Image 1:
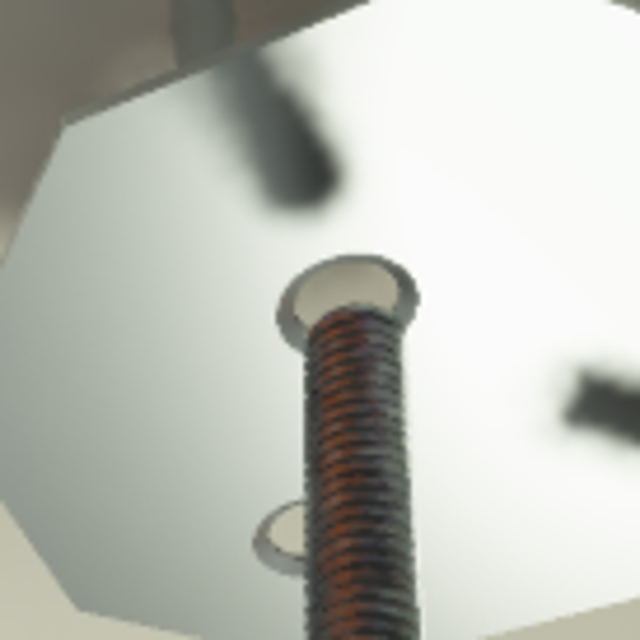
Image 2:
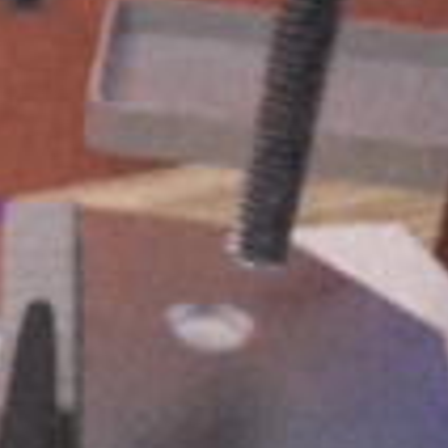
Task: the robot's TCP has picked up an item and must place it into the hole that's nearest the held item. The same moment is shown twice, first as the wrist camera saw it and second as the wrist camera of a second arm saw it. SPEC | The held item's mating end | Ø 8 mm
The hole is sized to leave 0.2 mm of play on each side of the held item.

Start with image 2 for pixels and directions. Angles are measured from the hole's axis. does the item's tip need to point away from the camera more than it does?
yes
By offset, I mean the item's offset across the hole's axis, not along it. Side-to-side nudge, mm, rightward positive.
-4.0 mm
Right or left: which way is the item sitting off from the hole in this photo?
right
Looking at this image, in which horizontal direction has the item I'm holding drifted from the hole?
To the right.
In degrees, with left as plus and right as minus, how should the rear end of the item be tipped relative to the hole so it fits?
+1.9°
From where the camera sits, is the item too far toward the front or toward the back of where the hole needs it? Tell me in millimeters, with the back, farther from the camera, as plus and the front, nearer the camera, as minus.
+2.8 mm
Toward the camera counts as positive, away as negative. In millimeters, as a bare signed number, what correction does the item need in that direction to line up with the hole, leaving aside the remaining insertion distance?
2.8
